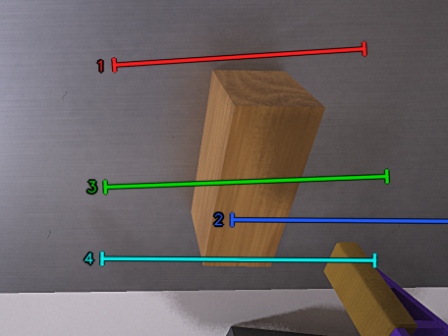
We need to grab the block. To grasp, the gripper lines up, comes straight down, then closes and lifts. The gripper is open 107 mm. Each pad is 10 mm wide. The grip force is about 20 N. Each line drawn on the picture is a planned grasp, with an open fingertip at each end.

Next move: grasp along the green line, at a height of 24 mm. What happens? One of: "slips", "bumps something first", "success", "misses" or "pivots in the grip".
success
